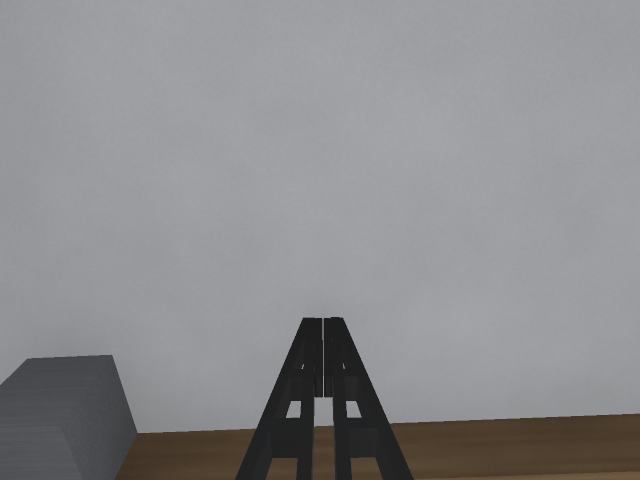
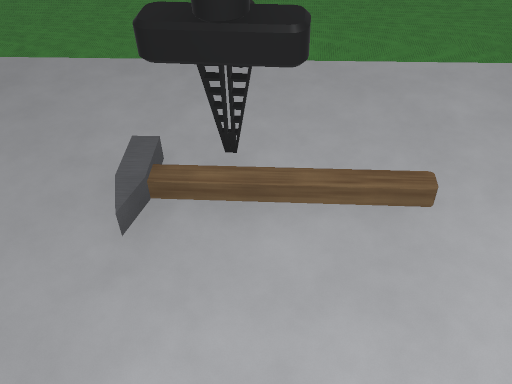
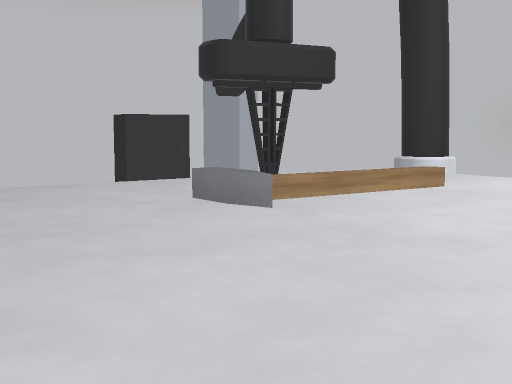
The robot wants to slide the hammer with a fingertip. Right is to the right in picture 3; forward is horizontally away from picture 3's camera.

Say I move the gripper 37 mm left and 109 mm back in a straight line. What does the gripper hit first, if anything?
The hammer
